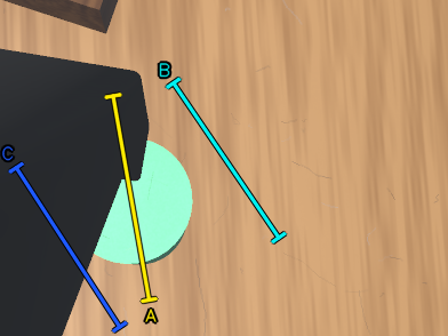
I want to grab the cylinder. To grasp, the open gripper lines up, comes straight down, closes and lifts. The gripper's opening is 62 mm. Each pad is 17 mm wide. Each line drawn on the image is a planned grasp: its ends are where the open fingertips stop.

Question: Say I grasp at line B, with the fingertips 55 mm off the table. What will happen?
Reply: The fingers miss it, and close on air.
